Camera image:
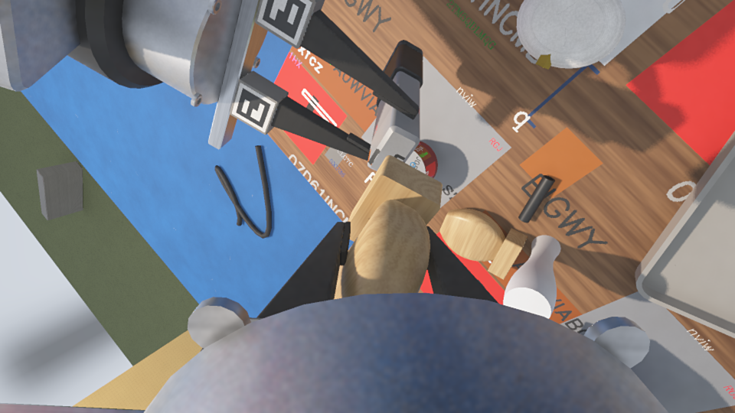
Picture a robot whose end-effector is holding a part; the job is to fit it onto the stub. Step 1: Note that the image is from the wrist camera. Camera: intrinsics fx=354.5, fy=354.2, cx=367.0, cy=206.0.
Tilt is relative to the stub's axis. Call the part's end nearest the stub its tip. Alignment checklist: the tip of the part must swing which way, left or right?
left
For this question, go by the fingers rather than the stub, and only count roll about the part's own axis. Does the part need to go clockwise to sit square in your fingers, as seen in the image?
No
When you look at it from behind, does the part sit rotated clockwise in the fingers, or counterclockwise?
clockwise
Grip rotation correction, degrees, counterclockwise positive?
+23.3°
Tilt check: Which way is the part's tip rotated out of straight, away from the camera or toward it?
The tip is rotated 3.1° away from the camera.
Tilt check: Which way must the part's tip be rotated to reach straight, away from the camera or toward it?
The tip must be rotated 3.1° toward the camera.
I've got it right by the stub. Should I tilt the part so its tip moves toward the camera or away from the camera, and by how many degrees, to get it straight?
Tip toward the camera, 3.1°
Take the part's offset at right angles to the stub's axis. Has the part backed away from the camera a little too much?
Yes
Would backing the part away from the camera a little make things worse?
Yes
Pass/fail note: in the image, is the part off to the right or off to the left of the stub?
Off to the right
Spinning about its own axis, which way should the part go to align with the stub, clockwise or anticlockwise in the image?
It should go clockwise.
